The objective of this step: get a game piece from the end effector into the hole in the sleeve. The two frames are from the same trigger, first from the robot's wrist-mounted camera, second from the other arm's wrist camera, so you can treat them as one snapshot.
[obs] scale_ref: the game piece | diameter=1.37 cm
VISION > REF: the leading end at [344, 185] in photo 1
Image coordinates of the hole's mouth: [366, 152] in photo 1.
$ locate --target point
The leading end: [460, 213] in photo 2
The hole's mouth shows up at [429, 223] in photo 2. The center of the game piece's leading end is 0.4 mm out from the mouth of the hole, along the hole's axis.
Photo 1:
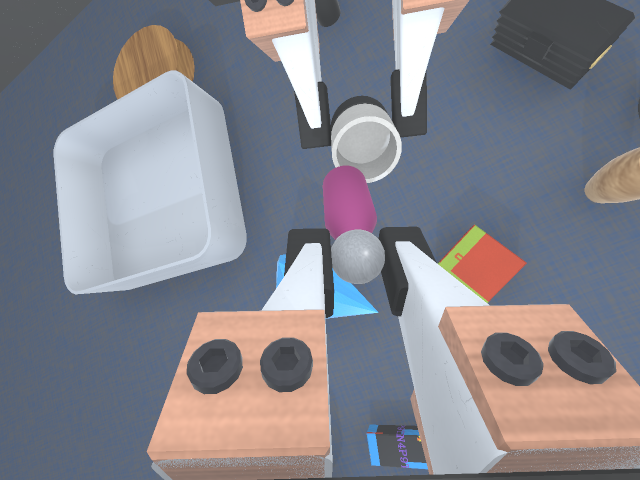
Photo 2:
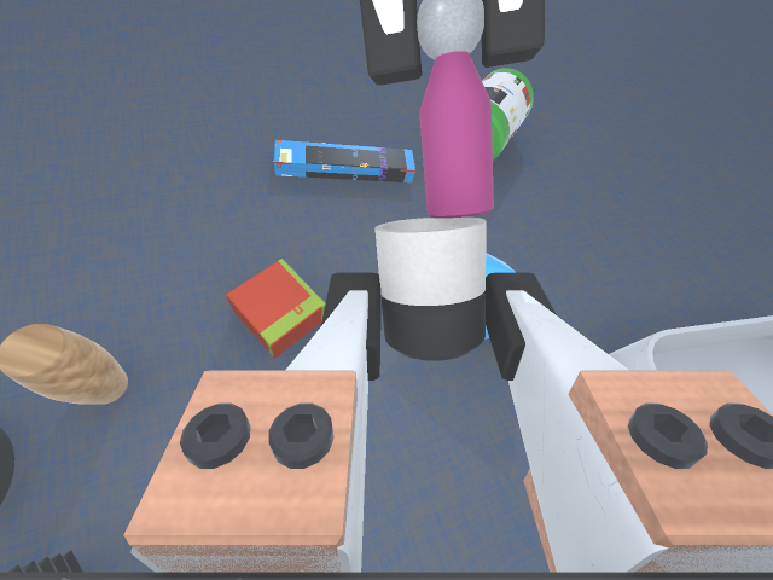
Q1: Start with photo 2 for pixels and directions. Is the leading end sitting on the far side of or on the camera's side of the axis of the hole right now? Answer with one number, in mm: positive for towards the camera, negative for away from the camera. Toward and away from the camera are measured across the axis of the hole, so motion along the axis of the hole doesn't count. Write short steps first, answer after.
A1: Photo 2: leading end at [460, 213], hole at [429, 223]
Photo 1: leading end at [344, 185], hole at [366, 152]
Let g be the gap along the axis, d the offset away from photo 2's camera, and s the offset to the right in photo 2
s ≈ 6.1 mm
In photo 2 it looks 1.7 mm out along the axis: 0.99 g + 0.13 d - 0.01 s = 1.7
In photo 1 it looks 7.5 mm out along the axis: 0.4 g + 0.86 d - 0.3 s = 7.5
Solving: g = 0.4 mm, d = 10.7 mm
=> -10.7

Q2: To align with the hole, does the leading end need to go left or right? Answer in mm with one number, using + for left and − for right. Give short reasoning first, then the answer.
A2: Leading end at [460, 213], hole at [429, 223]
Gap along the axis ≈ 0.4 mm
Pushed straight in, it lands at [460, 215]
Its miss has a component of 30.9 px right
Scale that way ≈ 5.11 px/mm
Offset = 30.9 / 5.11 = 6.0 mm
=> 6.0

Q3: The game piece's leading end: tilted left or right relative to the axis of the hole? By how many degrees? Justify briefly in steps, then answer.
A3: Leading end at [460, 213]
30 mm back along its center line: [451, 49]
If it were straight, that would be at [457, 49]
The difference has a component of 5.8 px left
At about 5.52 px/mm, that's 5.8 / 5.52 = 1.1 mm
Its back end leans asin(1.1 / 30) = 2° that way, so its leading end points right
=> Right, 2°

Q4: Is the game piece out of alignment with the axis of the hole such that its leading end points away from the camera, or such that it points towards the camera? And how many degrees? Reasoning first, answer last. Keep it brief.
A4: Leading end at [460, 213]
30 mm back along its center line: [451, 49]
If it were straight, that would be at [457, 49]
The difference has a component of 0.8 px towards the camera
At about 1.72 px/mm, that's 0.8 / 1.72 = 0.5 mm
Its back end leans asin(0.5 / 30) = 1° that way, so its leading end points away from the camera
=> Away, 1°
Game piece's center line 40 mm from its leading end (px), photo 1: [360, 275]
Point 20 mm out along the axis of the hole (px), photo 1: [375, 185]
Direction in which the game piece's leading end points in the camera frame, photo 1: [-0.02, -0.61, 0.79]
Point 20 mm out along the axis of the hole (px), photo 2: [424, 104]
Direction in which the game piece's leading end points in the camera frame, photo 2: [0.12, 0.95, 0.30]
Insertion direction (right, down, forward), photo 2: [0.08, 0.95, 0.30]
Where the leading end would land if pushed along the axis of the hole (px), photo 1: [344, 184]

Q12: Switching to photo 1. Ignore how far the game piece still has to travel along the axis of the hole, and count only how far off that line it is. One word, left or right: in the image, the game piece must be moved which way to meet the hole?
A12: right

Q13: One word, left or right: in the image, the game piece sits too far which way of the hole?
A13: left
